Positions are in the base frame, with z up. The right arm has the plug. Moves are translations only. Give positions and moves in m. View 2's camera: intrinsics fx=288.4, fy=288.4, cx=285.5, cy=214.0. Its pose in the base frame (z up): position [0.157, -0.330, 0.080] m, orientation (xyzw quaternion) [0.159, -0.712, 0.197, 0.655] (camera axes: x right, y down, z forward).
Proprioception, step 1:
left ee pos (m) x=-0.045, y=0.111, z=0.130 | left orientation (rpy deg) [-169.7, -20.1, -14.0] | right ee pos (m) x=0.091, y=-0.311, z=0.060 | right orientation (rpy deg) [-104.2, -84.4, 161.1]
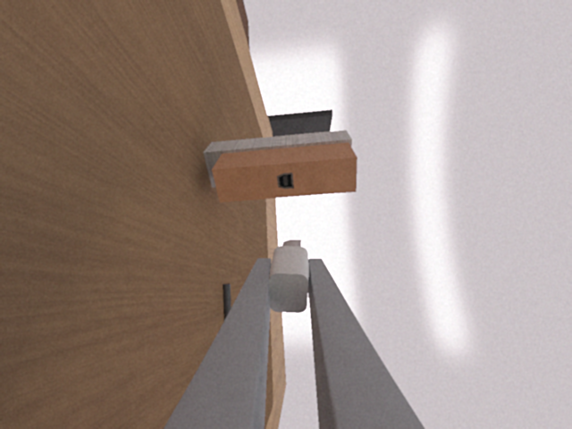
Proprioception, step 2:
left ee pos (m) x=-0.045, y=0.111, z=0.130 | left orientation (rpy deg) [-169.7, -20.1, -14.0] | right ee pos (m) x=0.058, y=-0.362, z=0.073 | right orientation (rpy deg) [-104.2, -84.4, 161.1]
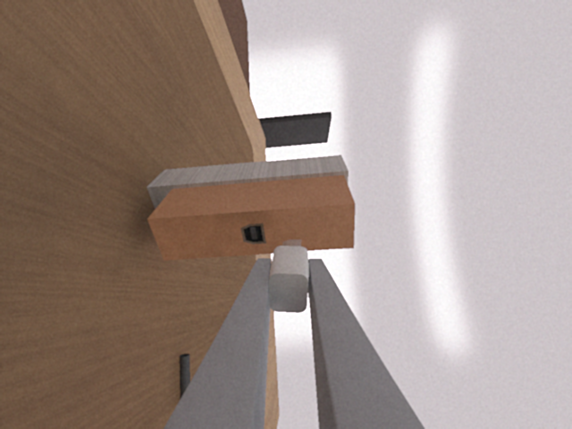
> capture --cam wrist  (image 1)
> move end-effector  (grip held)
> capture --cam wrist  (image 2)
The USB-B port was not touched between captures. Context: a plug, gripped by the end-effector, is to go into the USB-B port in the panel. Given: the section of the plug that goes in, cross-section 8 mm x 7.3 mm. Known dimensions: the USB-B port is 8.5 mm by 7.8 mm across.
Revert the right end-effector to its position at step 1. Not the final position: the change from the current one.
x=0.033, y=0.051, z=-0.013
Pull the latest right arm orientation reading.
[-104.2, -84.4, 161.1]
